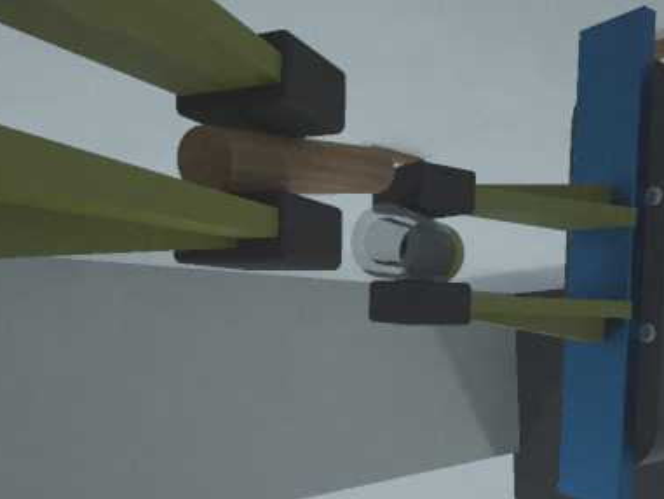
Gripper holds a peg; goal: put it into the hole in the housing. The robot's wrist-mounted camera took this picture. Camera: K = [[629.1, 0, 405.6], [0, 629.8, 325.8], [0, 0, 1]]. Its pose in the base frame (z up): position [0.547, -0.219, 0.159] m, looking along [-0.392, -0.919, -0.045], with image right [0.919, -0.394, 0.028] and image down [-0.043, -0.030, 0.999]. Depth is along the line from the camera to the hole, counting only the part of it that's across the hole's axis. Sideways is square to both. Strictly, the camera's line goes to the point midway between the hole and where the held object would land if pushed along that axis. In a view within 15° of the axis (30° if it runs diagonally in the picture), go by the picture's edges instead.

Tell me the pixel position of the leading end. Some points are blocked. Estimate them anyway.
(374, 170)

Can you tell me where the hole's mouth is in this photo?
(383, 240)

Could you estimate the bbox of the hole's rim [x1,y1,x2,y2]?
[362, 216, 405, 264]

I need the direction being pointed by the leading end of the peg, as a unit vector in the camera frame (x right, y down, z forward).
[0.39, -0.20, 0.90]

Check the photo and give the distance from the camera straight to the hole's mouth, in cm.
11.9 cm

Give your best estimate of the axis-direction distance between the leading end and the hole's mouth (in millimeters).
2.7

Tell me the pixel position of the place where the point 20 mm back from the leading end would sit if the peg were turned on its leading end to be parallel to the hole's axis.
(317, 143)

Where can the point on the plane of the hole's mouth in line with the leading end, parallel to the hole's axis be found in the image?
(380, 173)

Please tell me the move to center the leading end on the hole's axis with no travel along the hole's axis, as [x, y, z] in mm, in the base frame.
[-0.1, -0.6, 12.5]

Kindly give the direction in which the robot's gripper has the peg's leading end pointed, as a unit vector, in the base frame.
[0.02, -0.97, -0.23]

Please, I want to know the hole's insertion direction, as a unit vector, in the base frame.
[0.00, -1.00, -0.05]

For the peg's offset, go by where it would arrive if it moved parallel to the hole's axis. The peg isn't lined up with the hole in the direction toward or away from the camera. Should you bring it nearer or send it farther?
Nearer

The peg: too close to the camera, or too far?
Too far

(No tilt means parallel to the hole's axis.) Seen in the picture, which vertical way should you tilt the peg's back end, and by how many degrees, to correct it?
Up, 10°

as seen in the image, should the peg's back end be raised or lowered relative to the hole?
it should be raised.

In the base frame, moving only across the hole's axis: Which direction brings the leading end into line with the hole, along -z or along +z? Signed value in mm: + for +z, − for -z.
12.5
